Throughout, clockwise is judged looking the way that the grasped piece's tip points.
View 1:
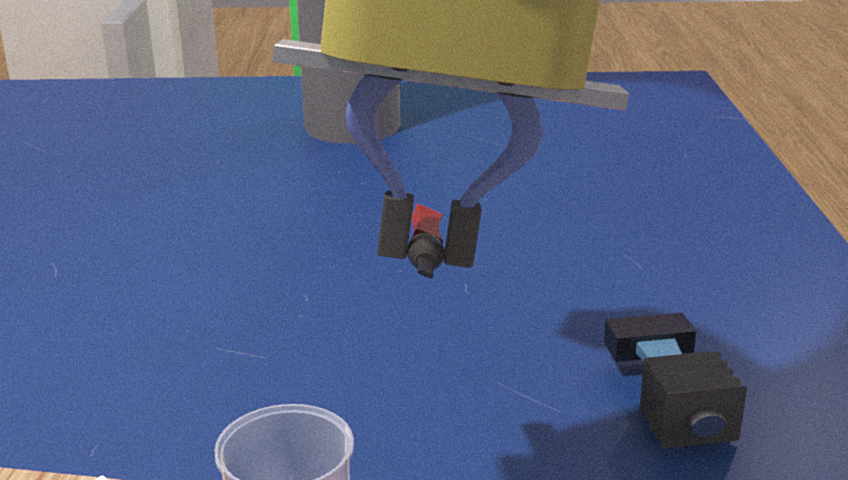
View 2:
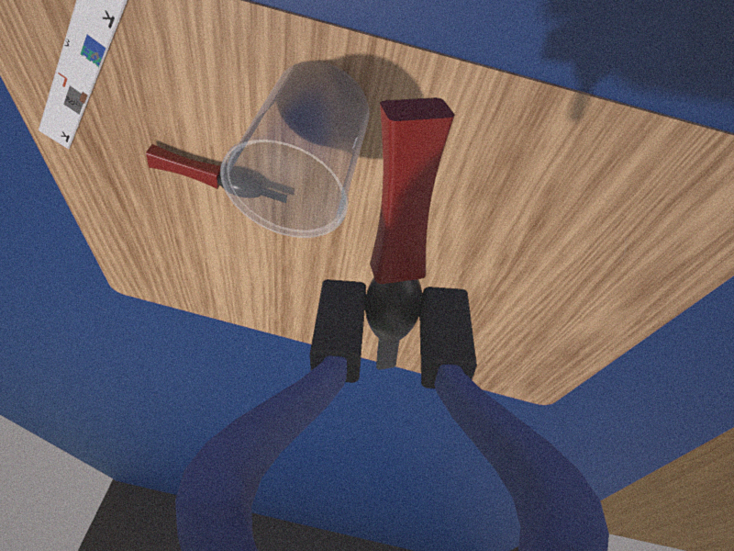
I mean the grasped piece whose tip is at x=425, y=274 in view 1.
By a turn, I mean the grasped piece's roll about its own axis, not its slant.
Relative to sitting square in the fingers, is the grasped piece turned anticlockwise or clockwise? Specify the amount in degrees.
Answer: 16° anticlockwise
